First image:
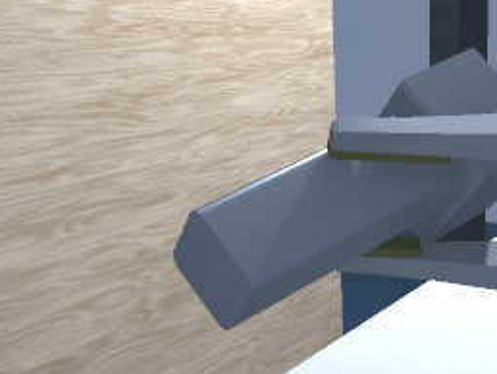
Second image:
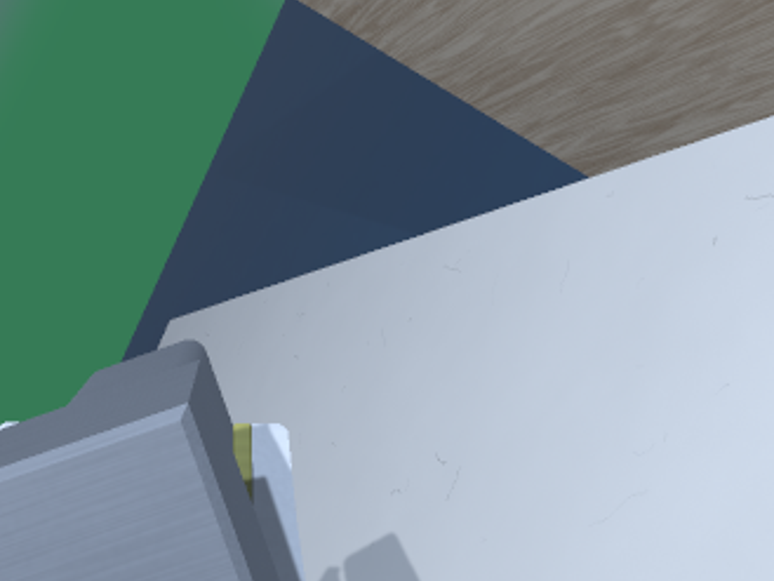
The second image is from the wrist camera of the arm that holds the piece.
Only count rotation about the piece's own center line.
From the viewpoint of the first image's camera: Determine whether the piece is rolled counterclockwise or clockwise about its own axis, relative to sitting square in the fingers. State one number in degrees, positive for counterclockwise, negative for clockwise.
-20
